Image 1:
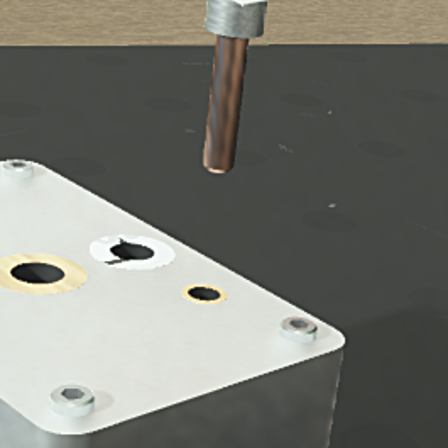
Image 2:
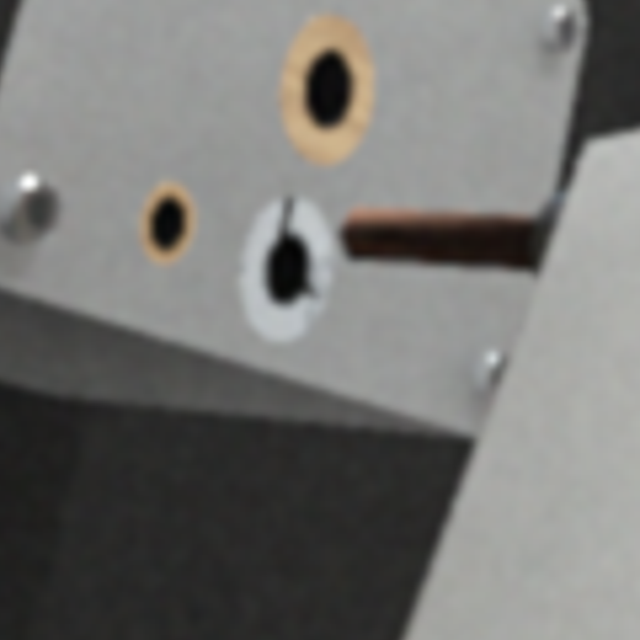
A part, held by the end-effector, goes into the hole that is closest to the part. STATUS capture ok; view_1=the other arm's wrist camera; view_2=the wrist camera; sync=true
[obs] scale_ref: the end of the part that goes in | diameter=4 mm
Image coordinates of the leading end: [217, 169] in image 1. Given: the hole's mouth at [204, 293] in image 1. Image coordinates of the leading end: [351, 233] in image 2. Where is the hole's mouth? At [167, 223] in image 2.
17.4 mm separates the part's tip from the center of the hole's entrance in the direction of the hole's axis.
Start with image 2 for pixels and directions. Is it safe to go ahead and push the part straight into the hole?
Yes. It's lined up and straight, so push it straight in.

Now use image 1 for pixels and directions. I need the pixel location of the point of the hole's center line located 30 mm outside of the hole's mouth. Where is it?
[229, 73]

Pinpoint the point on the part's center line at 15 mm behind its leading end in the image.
[231, 54]

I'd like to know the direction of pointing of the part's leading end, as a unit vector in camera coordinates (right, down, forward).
[-0.14, 0.92, 0.36]

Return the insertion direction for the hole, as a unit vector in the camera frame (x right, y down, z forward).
[-0.14, 0.92, 0.36]

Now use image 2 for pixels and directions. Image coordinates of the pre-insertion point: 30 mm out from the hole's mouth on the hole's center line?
[493, 242]

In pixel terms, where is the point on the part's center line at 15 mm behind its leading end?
[522, 243]

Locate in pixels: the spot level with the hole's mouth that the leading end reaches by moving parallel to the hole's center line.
[168, 223]

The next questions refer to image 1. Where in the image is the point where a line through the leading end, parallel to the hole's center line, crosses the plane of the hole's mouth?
[203, 293]
